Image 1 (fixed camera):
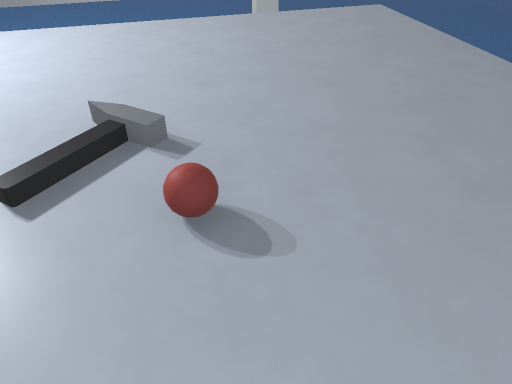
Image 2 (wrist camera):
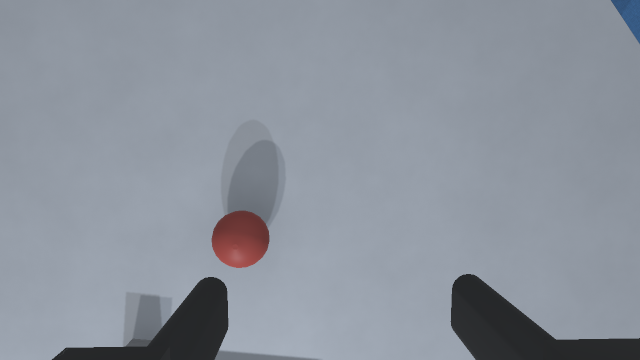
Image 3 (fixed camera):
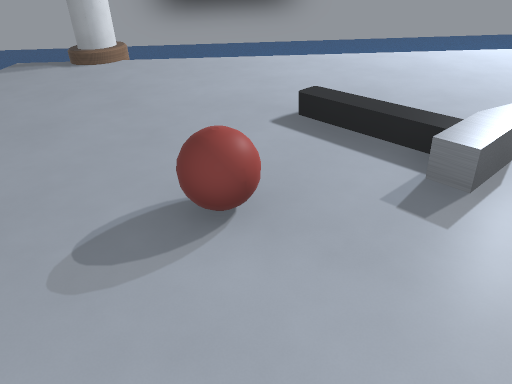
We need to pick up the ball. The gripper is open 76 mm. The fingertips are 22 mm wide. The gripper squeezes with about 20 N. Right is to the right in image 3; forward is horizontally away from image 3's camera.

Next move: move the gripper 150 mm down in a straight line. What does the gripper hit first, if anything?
Nothing
